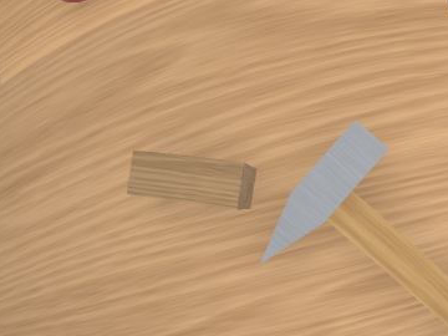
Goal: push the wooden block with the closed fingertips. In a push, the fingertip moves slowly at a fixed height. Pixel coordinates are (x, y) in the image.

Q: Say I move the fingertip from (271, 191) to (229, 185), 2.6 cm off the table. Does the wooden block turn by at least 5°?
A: No.
